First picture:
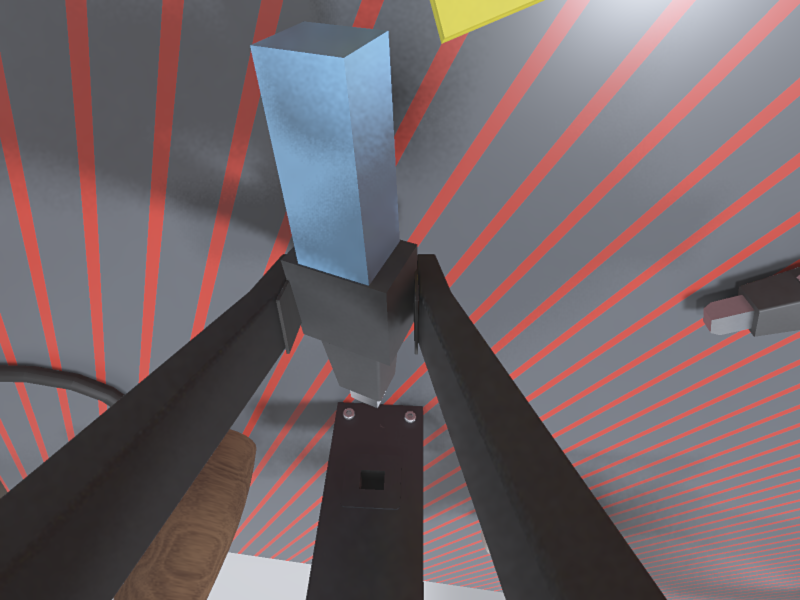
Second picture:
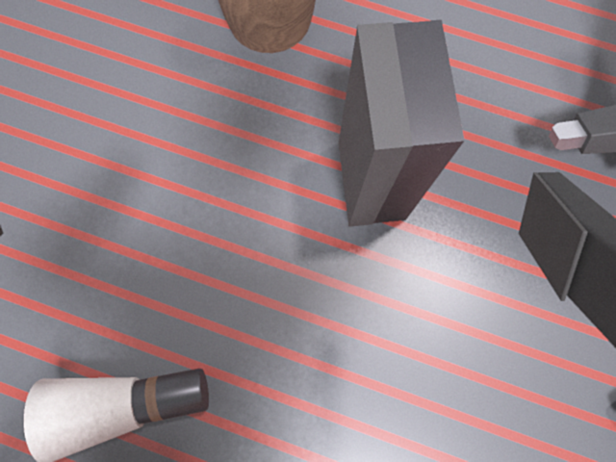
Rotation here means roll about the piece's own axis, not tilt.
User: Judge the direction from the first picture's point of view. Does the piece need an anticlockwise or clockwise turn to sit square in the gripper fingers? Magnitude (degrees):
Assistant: 23° anticlockwise
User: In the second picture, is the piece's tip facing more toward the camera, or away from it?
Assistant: toward
